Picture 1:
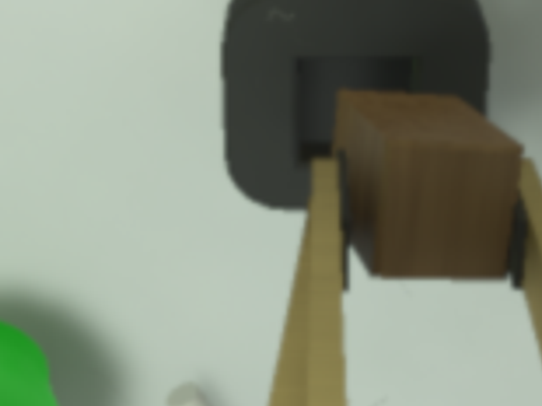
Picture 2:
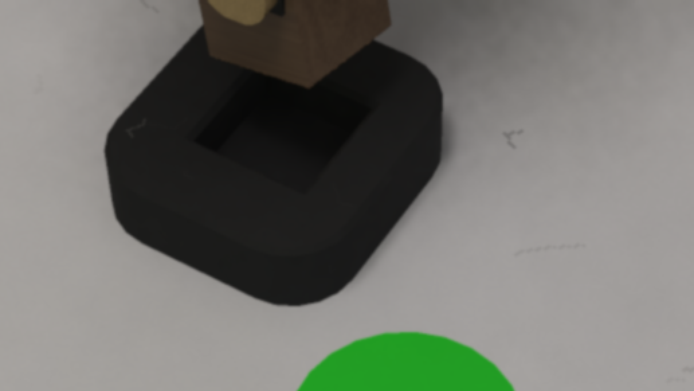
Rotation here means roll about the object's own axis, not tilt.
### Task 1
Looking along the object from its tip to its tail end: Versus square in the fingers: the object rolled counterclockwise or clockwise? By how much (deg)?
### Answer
5 degrees counterclockwise
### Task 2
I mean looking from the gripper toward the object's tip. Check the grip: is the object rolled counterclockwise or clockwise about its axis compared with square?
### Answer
Clockwise
